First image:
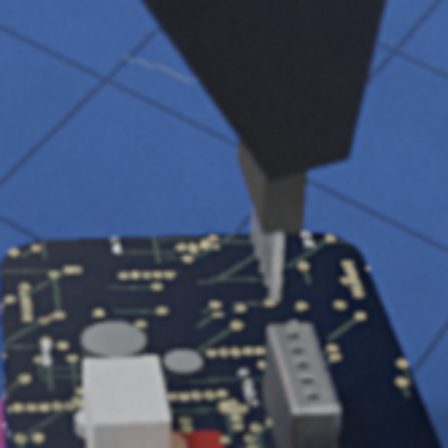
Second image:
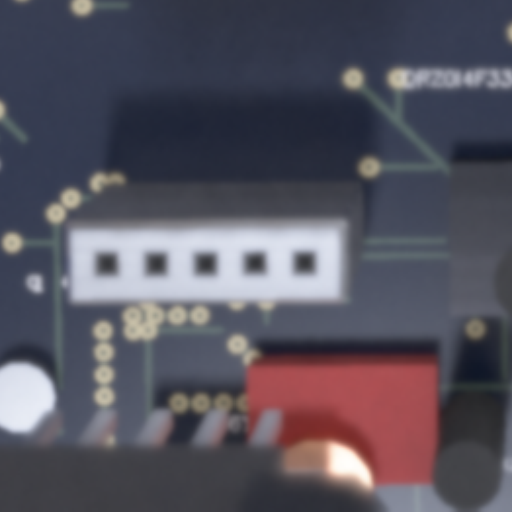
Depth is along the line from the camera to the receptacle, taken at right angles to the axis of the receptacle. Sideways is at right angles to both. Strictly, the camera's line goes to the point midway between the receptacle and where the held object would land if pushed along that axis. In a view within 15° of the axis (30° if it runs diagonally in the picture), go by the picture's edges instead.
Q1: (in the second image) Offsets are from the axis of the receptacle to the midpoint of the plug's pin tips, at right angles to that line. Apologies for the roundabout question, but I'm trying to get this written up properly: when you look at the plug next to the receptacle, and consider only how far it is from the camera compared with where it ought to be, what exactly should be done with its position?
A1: Move it closer to the camera
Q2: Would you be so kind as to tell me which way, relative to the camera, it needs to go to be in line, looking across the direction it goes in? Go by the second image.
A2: Toward the camera
